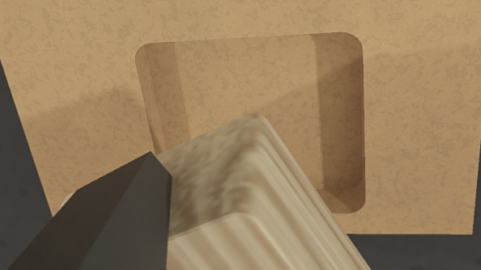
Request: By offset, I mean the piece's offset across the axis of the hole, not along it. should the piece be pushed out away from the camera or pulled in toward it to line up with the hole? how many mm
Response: pulled in toward the camera, 7.5 mm
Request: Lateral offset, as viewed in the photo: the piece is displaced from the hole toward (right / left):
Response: Left
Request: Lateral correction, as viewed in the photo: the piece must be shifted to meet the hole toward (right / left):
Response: Right
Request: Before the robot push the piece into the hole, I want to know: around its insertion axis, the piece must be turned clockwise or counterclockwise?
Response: Clockwise
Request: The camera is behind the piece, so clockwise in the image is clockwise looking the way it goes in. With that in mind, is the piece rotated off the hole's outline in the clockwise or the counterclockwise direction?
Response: It's rotated off in the counterclockwise direction.
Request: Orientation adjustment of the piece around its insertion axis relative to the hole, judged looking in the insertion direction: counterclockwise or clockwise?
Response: clockwise
